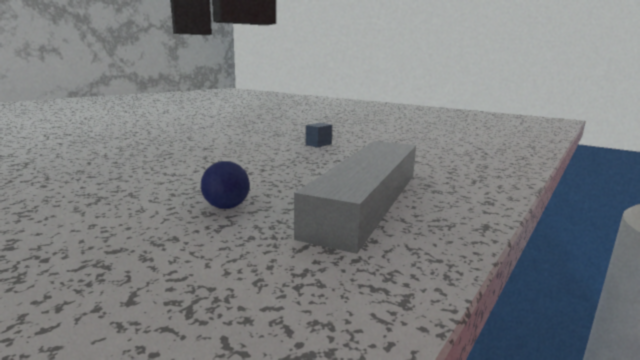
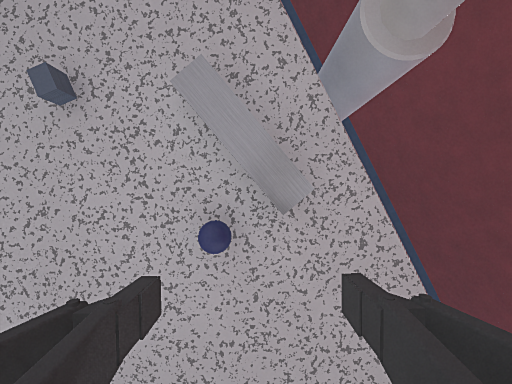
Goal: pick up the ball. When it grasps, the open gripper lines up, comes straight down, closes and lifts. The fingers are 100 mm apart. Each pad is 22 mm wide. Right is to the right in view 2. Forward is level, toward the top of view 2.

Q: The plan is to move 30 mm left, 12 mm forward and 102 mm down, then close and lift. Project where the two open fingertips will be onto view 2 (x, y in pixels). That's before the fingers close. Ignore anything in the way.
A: (173, 234) and (273, 233)

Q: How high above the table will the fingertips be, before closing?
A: 8 mm

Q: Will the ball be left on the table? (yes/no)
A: no
